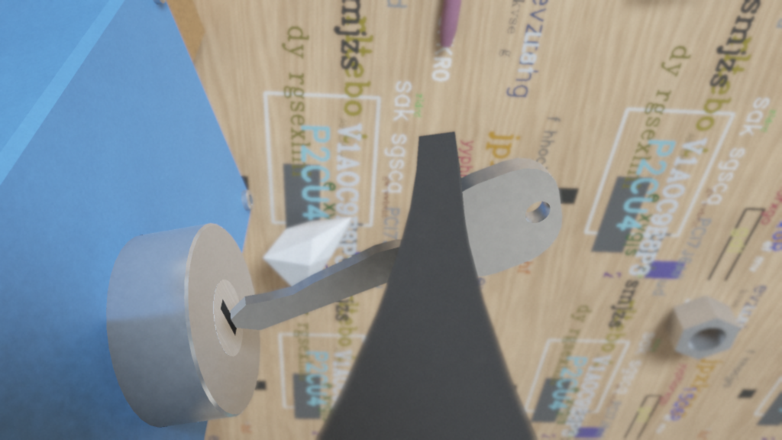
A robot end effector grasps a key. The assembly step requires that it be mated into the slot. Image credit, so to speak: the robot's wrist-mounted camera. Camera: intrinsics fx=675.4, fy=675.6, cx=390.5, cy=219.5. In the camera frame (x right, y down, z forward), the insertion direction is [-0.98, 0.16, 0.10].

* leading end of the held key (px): (233, 319)
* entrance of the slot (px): (228, 317)
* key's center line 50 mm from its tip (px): (546, 202)
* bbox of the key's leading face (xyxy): [230, 310, 236, 327]
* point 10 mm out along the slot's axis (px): (288, 308)
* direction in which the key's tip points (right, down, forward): [-0.94, 0.35, -0.03]
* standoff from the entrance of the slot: 0.004 m
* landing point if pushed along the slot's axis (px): (207, 323)
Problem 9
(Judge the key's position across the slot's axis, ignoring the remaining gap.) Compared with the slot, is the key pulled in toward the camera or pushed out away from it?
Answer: Pulled in
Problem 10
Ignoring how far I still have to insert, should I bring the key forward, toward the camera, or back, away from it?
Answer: I should bring it back.
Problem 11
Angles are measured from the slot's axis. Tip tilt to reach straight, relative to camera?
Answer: 6° away from the camera.
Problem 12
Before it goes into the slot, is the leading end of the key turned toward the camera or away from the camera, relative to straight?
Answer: toward
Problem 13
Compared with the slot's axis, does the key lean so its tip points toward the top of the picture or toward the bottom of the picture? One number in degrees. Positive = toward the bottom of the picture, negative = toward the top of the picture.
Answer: 12
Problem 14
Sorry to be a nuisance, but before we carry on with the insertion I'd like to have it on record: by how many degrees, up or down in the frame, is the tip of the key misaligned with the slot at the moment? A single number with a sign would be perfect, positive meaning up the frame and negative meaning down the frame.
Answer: -12°
